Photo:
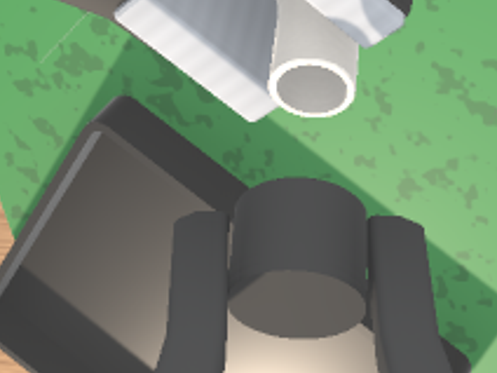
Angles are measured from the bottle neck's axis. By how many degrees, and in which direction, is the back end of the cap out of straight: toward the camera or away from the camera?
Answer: 4.1°, away from the camera
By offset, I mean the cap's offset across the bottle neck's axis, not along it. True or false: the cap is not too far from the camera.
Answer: False
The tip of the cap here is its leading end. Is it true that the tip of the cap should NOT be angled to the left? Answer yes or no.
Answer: yes
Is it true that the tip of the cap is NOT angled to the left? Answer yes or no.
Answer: no
